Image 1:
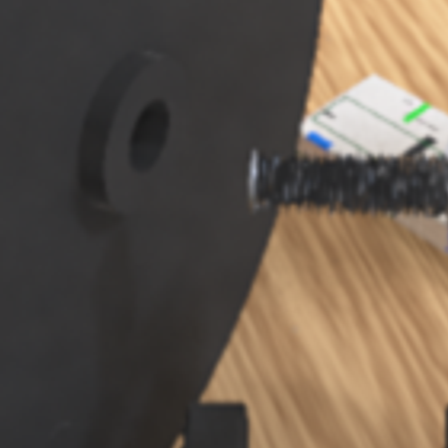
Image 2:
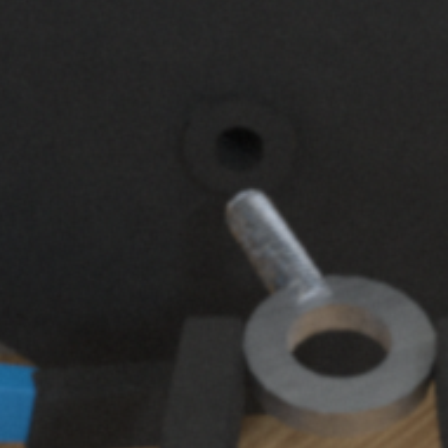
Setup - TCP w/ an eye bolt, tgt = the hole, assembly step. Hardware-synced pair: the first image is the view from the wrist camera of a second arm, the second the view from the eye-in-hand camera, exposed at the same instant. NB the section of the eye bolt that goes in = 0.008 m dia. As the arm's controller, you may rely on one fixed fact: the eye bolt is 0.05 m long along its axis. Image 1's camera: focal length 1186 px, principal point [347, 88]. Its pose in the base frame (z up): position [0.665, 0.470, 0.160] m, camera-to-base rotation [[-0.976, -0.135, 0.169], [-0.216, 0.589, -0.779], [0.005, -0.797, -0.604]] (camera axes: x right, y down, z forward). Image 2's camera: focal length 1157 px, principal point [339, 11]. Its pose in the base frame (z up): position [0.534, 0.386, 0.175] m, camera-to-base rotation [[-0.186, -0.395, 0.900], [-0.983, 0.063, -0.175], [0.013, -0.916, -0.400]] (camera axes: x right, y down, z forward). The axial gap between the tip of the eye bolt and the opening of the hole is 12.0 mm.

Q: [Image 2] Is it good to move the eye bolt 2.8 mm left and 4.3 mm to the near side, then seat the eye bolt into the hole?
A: No. Swing the eye bolt's tail end 26° left, pivoting on its tip. Then make that move, and slide it straight in.
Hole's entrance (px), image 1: [149, 136]
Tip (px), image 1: [249, 181]
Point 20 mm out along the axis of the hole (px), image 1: [303, 181]
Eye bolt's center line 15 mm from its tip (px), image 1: [375, 184]
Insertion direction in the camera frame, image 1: [-0.92, -0.24, 0.31]
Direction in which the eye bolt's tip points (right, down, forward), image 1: [-1.00, -0.03, -0.07]
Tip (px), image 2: [246, 209]
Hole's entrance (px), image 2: [239, 149]
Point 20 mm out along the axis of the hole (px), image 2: [229, 212]
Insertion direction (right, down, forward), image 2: [0.00, -0.40, 0.92]
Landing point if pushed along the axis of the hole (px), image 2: [251, 171]
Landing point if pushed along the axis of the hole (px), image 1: [162, 155]
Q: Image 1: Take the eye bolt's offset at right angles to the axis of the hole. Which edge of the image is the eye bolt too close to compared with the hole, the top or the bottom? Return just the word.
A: bottom
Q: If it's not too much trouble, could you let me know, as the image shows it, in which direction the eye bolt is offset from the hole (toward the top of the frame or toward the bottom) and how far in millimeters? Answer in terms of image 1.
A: Toward the bottom of the frame, 1.8 mm
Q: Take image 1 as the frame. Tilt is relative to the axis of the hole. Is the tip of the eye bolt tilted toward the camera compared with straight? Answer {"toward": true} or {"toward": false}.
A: {"toward": true}
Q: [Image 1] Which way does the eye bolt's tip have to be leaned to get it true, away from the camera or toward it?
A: Away
